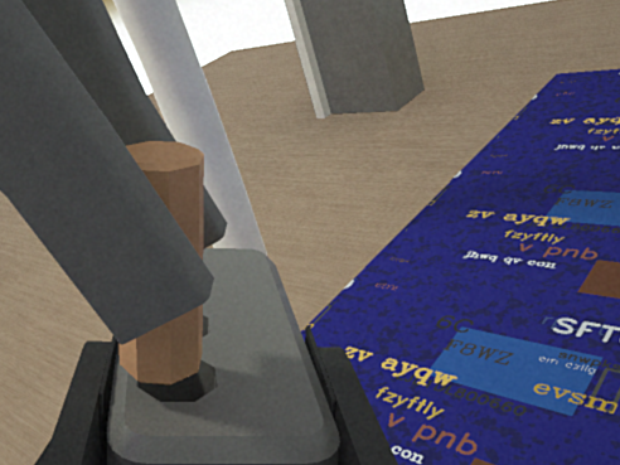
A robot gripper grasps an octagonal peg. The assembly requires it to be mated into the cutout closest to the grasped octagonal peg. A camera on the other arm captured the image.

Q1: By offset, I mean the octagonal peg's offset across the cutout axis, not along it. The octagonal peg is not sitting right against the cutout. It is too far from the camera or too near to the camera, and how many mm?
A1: Too near to the camera, by 1 mm.
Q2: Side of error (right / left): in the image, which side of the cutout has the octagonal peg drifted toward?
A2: Left
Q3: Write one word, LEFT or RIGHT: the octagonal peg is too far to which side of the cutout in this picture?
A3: LEFT
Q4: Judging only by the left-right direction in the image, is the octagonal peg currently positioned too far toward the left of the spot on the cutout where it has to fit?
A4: Yes
